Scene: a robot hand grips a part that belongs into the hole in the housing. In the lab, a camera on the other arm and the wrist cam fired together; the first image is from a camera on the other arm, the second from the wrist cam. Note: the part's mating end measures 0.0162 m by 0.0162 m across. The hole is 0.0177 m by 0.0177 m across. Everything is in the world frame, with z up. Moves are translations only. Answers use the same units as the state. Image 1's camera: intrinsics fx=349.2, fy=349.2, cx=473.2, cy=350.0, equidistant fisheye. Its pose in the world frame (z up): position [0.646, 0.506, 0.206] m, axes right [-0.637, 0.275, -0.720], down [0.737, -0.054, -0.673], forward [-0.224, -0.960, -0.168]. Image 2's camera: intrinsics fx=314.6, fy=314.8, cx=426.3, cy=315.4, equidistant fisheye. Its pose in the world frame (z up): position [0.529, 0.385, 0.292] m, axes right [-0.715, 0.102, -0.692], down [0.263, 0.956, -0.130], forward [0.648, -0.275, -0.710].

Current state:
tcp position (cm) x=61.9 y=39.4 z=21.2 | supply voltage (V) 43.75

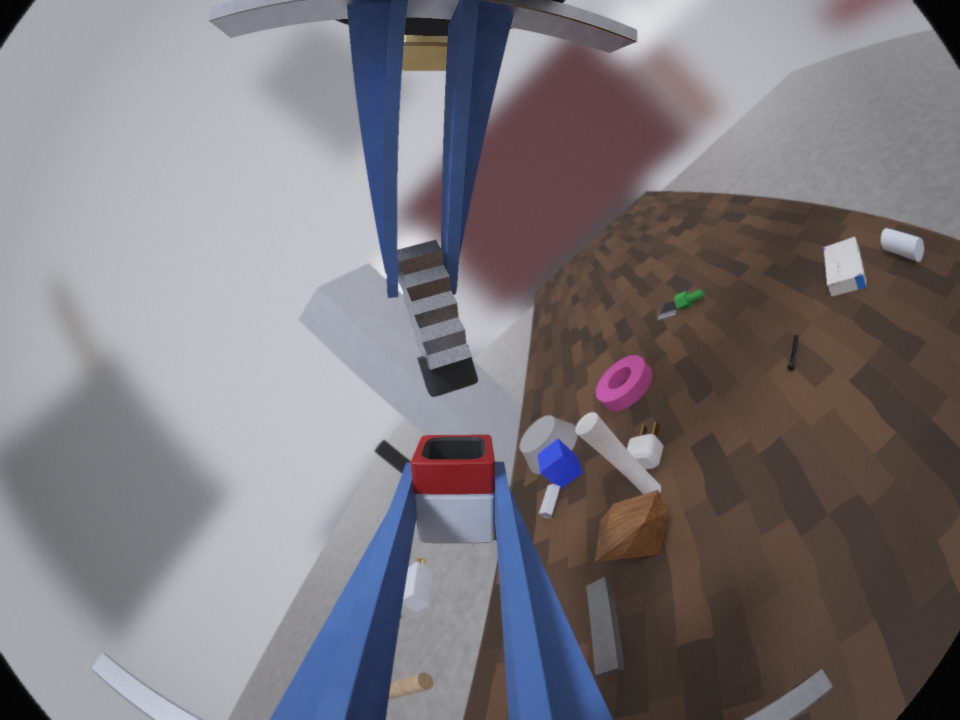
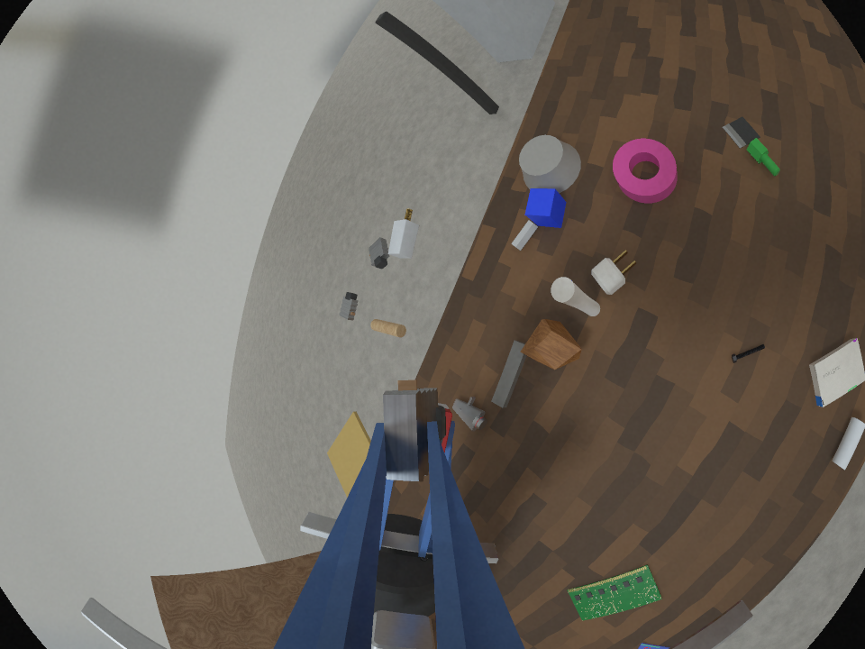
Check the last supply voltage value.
43.75 V

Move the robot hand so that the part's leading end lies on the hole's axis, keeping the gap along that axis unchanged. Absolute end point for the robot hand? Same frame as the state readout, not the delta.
x=62.1 y=40.2 z=21.3

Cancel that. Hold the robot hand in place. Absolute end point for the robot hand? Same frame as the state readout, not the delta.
x=61.9 y=39.4 z=21.2
